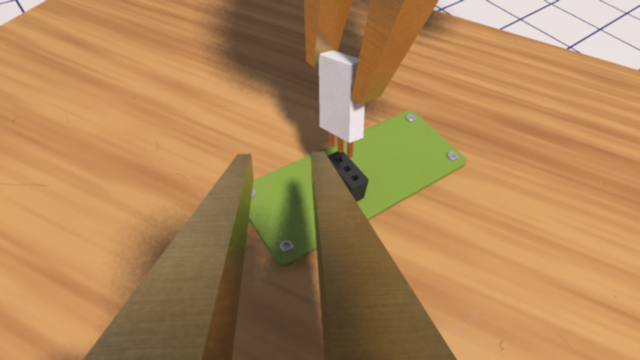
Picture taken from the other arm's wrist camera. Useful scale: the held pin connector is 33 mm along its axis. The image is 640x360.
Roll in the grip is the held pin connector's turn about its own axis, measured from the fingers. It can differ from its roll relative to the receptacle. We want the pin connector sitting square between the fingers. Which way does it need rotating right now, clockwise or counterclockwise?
It needs rotating counterclockwise, by 5°.

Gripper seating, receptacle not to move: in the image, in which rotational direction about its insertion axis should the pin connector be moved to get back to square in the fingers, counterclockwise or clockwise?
Counterclockwise

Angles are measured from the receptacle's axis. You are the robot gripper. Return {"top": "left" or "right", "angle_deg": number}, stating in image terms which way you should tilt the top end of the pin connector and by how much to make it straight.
{"top": "right", "angle_deg": 8}

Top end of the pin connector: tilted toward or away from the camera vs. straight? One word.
away

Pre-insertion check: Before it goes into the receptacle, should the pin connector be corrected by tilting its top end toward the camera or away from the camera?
Its top end should be tilted 20° toward the camera.

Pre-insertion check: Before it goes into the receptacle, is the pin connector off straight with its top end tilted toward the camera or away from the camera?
Its top end is tilted 20° away from the camera.

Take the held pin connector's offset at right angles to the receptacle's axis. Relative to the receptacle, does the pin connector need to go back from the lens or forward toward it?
Back from the lens, 3.2 mm.

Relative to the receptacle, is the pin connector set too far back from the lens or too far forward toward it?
Too far forward toward the lens, 3.2 mm.

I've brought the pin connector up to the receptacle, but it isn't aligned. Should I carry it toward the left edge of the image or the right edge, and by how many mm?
The right edge, 3.4 mm

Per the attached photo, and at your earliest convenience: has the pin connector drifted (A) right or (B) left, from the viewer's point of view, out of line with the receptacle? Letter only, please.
B
